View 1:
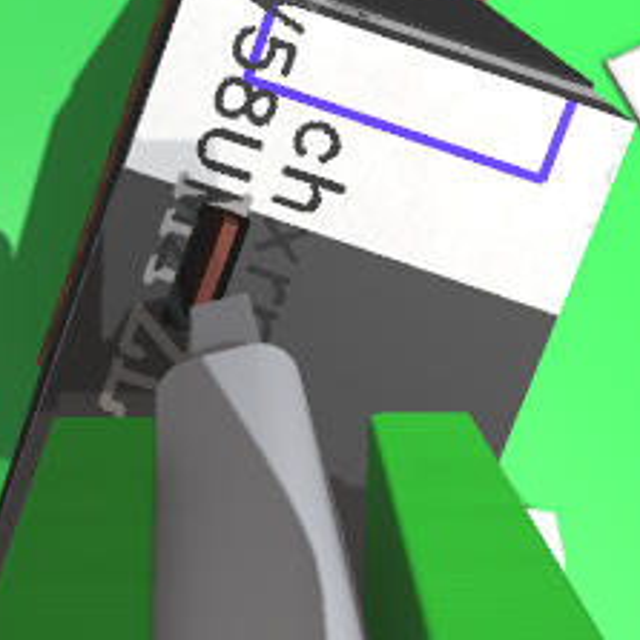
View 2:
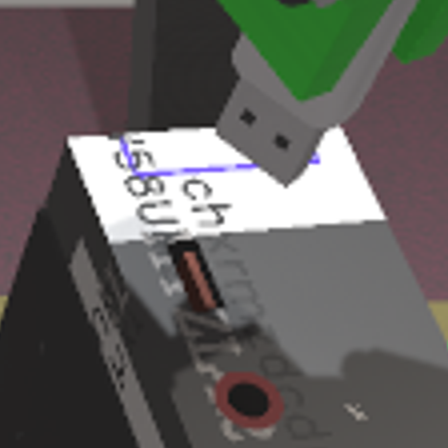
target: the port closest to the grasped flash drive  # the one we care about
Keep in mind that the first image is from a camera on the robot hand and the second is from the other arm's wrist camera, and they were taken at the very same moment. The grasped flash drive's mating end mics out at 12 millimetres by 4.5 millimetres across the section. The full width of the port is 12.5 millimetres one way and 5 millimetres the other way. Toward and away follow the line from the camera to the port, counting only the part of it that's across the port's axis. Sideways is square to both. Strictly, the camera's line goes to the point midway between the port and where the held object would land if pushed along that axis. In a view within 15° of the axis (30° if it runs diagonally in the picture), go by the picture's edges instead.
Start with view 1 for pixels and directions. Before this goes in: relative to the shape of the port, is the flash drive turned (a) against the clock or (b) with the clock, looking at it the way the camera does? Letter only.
a

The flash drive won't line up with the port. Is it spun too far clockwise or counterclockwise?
It's spun 34° too far counterclockwise.

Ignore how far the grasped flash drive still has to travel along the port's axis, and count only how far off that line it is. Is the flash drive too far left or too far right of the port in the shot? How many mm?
Right, 3 mm

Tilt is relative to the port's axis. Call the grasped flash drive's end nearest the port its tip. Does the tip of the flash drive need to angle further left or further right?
Further right

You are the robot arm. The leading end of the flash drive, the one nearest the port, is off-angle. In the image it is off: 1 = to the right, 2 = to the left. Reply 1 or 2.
2

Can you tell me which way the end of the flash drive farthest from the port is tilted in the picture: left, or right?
Right

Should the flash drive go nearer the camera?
No
